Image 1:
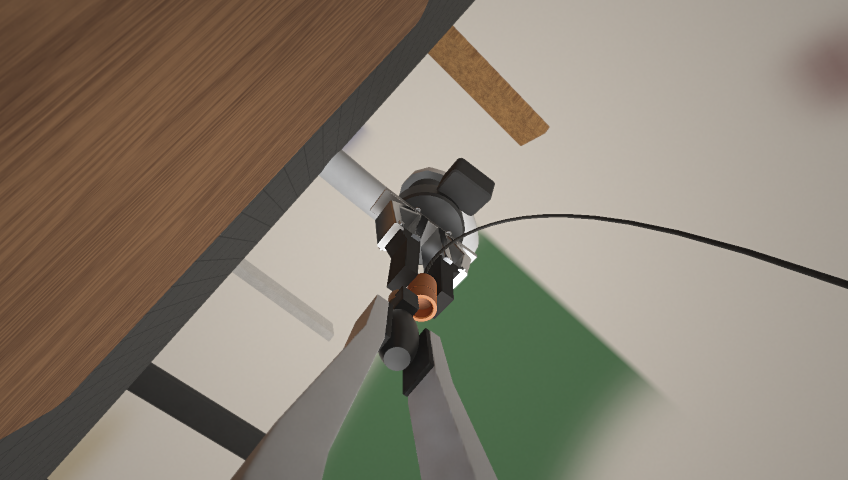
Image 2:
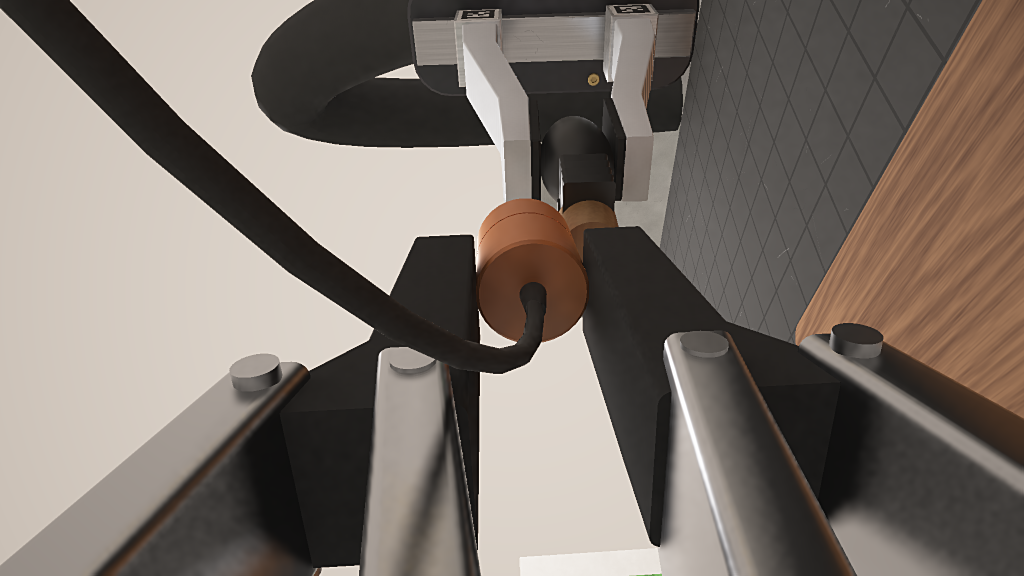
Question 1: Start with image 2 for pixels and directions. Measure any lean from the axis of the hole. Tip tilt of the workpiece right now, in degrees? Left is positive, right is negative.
+6°
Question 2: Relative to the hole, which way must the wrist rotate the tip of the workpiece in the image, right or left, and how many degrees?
Right, 6 degrees
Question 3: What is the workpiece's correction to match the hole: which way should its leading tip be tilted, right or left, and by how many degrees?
Right, 6 degrees
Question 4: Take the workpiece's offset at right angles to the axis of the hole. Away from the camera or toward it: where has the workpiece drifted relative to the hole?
Away from it
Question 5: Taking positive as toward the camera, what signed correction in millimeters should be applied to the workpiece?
+6 mm
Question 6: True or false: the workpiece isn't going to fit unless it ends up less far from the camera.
True
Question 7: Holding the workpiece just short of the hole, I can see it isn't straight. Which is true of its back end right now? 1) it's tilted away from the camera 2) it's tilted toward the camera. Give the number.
2
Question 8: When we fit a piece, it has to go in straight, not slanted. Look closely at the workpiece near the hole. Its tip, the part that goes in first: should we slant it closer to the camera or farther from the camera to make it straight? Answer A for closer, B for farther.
A
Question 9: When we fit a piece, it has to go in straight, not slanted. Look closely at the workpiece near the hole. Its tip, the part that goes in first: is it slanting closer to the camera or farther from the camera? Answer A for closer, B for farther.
B
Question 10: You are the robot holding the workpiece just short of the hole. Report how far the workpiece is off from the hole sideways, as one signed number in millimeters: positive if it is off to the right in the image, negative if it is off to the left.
+12 mm
